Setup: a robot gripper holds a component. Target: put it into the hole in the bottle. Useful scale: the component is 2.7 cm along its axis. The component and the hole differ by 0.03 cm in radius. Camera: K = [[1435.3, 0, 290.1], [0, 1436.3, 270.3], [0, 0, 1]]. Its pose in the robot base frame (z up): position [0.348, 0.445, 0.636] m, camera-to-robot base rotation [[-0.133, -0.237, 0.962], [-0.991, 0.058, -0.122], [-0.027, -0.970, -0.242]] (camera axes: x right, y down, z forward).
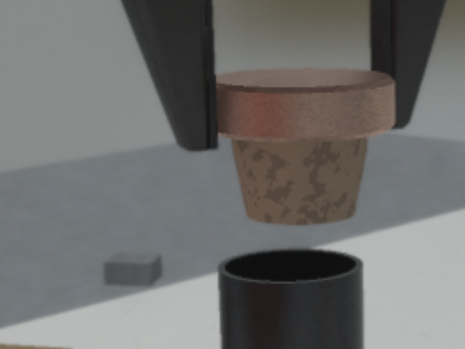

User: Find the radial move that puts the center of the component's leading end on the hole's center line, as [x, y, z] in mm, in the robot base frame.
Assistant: [5.9, 1.6, 0.0]
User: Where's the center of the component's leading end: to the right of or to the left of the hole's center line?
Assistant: Right
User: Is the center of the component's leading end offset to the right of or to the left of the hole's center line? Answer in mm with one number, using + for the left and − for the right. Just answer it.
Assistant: -2.3
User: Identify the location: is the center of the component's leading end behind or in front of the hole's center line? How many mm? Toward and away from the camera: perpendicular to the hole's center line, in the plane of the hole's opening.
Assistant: In front, 5.6 mm
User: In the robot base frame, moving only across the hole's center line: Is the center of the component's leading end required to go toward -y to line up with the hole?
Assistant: No
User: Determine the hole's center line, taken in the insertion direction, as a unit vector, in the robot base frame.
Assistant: [0.00, 0.00, -1.00]
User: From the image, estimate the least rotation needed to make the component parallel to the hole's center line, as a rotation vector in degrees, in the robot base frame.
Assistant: [-1, 0, 0]
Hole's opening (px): [290, 264]
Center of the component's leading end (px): [300, 213]
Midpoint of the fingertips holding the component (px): [297, 138]
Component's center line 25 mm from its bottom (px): [299, 86]
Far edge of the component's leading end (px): [300, 203]
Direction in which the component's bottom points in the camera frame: [0.01, 0.97, 0.24]
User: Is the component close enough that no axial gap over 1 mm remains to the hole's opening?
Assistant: No
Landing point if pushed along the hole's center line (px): [302, 271]
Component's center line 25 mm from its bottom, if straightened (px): [297, 86]
